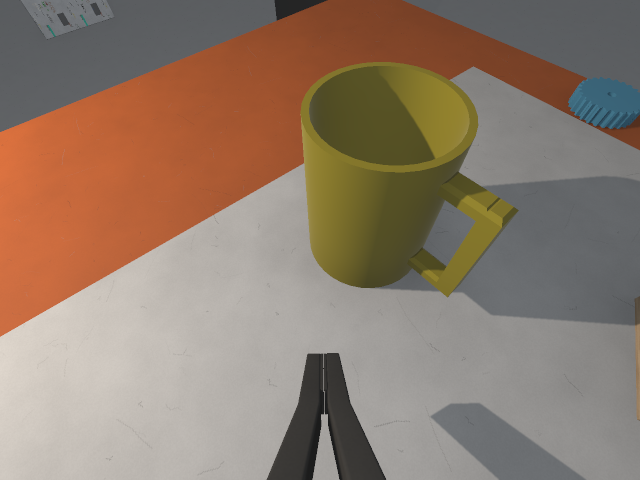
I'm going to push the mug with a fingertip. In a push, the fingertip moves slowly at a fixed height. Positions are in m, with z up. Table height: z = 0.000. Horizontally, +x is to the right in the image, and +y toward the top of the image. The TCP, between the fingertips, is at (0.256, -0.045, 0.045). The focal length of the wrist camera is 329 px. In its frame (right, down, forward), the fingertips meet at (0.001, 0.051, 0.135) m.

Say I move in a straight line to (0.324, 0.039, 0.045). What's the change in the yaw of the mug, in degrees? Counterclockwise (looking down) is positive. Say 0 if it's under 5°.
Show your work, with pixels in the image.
The push goes from (323, 364) to (446, 202).
In the image, it goes mostly up.
The center of mass is at (380, 202).
The push's line passes right of the center of mass.
Pushing up, right of the center of mass, turns it counterclockwise.
Answer: 24

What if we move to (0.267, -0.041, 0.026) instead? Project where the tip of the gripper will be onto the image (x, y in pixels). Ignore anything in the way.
(346, 365)

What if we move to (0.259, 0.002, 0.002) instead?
(327, 298)
